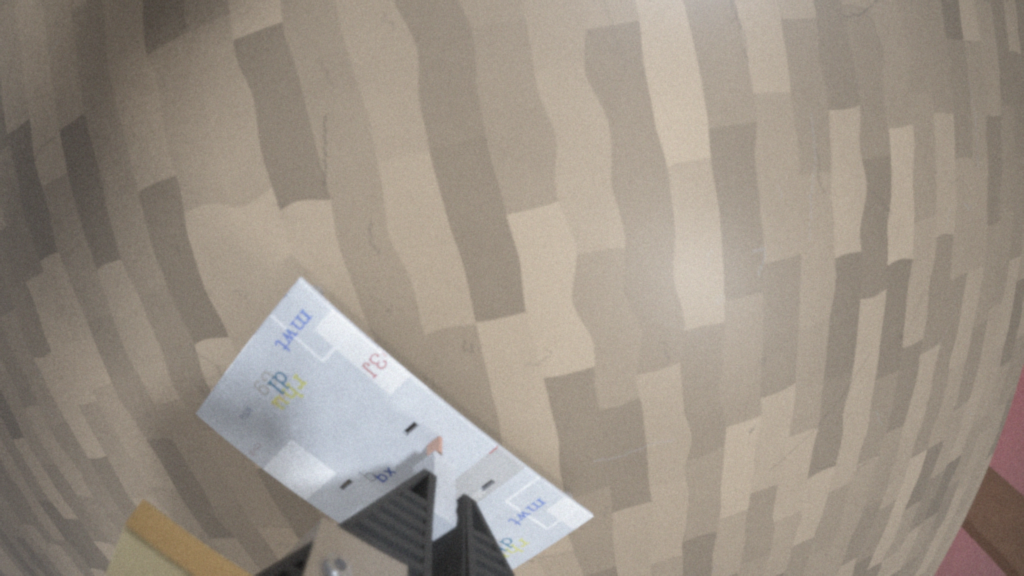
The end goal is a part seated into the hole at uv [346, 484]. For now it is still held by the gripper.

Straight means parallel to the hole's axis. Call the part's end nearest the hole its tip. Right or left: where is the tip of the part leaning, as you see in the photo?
left

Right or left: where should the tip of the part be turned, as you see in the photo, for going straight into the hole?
right

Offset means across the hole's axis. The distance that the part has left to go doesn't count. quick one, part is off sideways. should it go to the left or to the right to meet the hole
to the left

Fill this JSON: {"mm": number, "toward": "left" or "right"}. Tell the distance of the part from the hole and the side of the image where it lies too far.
{"mm": 22.6, "toward": "right"}

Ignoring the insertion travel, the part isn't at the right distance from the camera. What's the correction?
Move it farther from the camera.
